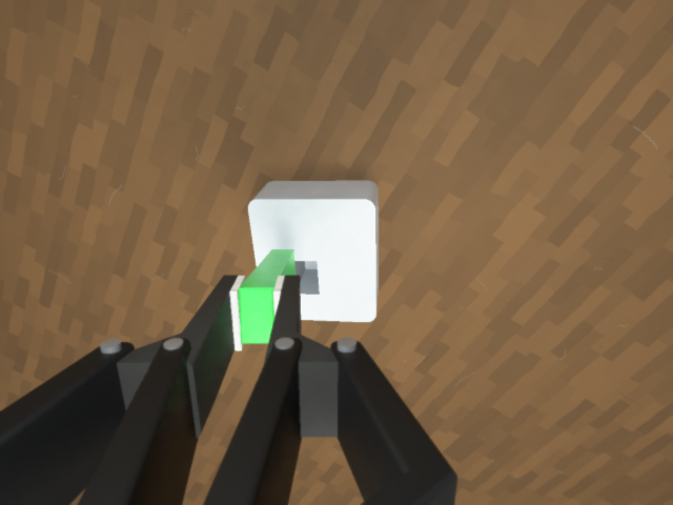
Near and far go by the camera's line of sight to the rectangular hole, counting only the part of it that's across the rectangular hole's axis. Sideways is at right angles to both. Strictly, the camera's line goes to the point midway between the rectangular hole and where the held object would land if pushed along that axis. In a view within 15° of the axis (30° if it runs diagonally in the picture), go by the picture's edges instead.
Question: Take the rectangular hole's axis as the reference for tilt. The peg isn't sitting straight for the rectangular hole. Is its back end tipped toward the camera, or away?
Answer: Toward
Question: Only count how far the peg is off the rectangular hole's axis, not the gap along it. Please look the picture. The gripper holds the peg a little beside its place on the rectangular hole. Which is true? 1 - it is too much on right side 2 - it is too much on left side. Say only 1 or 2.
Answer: 2
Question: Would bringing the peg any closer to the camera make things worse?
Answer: Yes
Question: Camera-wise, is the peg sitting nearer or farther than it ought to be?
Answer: nearer
